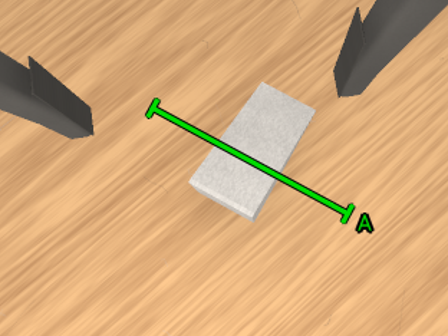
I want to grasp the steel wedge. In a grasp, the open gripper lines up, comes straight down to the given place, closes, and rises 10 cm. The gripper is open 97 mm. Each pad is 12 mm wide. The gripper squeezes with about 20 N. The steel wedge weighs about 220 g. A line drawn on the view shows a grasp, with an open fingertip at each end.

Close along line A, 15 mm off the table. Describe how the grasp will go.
It's held firmly, and lifts cleanly.
